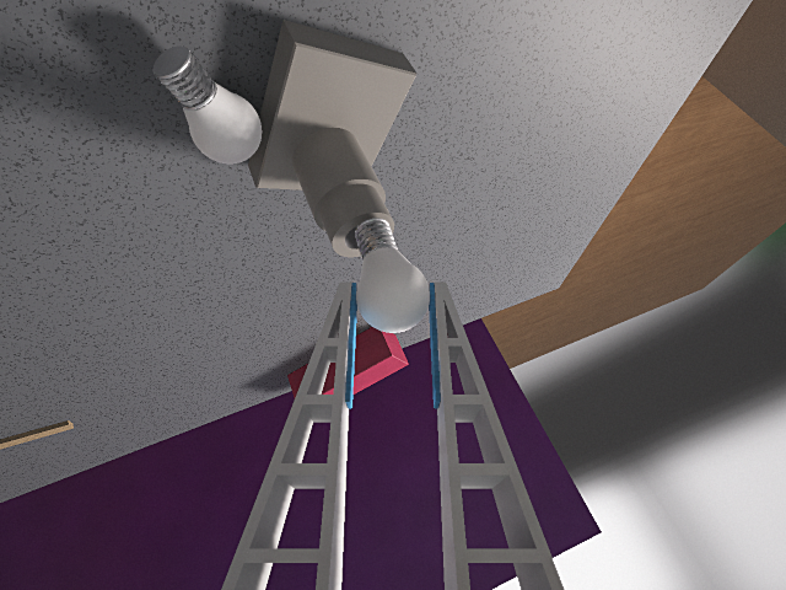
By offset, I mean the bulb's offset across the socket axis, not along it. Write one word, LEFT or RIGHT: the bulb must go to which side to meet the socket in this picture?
LEFT
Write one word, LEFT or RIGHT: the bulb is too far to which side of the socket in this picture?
RIGHT
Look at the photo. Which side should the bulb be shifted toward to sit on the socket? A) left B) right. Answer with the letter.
A
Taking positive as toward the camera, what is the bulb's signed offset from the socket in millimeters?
+4 mm
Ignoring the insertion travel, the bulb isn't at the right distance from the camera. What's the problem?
It's too close to the camera.
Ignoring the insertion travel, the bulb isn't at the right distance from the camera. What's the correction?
Move it farther from the camera.
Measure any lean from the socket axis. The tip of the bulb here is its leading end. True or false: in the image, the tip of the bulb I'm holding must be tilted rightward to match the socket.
False
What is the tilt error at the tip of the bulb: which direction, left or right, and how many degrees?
Right, 7°
